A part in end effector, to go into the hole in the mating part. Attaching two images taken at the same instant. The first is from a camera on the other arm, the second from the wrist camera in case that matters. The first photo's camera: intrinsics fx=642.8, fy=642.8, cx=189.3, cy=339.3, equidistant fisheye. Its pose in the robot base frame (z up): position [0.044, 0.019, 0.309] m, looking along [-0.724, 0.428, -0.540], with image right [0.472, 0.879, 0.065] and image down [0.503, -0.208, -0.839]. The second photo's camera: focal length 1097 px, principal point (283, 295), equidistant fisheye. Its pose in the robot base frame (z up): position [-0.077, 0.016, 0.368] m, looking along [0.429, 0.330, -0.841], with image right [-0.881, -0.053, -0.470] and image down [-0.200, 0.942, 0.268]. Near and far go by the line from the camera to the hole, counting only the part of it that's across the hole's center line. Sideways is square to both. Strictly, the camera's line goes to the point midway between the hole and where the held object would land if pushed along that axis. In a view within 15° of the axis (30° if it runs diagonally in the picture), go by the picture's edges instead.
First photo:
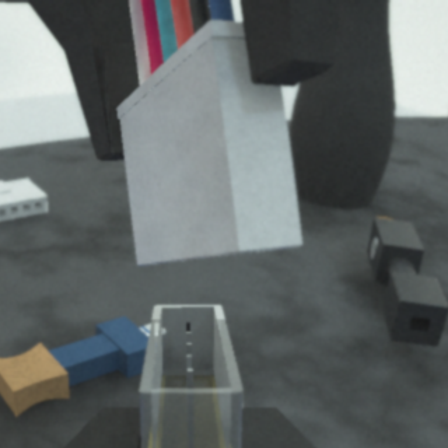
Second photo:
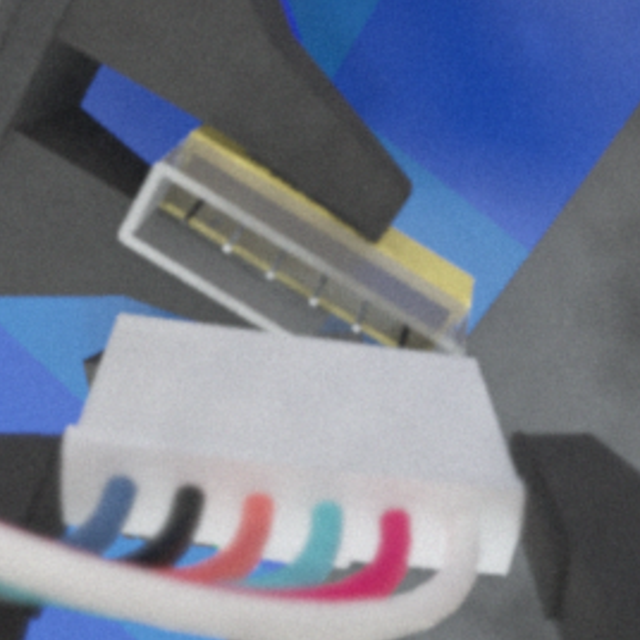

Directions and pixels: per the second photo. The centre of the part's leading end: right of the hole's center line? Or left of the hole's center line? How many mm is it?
Right, 4.2 mm
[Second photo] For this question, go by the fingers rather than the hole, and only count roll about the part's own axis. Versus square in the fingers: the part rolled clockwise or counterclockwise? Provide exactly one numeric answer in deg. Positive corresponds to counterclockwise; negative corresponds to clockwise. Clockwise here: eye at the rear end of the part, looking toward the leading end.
-7.9
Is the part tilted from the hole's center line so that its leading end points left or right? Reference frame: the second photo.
Left
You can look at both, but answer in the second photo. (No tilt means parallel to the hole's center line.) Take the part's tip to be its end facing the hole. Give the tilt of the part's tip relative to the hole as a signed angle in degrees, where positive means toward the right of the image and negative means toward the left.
-10.0°
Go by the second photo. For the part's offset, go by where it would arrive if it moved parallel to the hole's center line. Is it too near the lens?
No
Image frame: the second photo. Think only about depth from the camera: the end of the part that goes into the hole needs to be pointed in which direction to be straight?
Toward the camera
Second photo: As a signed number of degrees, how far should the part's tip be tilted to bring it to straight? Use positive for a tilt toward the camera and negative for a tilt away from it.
+5.7°
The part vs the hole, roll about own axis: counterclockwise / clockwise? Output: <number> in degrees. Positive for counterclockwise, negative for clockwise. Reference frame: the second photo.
22.0
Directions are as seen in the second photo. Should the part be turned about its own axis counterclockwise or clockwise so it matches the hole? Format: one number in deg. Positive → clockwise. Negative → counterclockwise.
22.0
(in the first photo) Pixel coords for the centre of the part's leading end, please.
(205, 257)
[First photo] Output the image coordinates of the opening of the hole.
(189, 339)
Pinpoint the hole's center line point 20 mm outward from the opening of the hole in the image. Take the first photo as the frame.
(189, 197)
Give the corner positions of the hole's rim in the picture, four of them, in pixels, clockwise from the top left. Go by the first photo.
(161, 307), (214, 306), (231, 388), (151, 388)
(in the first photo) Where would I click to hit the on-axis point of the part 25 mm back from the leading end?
(185, 90)
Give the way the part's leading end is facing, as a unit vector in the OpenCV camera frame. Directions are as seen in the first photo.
[0.12, 0.99, 0.12]
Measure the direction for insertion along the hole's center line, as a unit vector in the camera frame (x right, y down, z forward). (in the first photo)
[0.00, 0.96, 0.28]
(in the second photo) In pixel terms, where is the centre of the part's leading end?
(293, 370)
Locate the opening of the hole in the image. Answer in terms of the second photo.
(289, 293)
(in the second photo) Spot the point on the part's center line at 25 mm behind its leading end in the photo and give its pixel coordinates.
(293, 493)
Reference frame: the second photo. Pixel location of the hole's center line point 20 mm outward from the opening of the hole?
(249, 369)
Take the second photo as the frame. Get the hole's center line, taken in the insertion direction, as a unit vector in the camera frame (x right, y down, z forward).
[0.21, -0.39, 0.90]
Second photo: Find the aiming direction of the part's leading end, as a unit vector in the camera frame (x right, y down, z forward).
[0.01, -0.37, 0.93]
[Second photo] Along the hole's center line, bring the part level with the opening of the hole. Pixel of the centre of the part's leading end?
(311, 329)
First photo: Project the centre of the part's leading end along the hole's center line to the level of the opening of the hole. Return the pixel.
(205, 330)
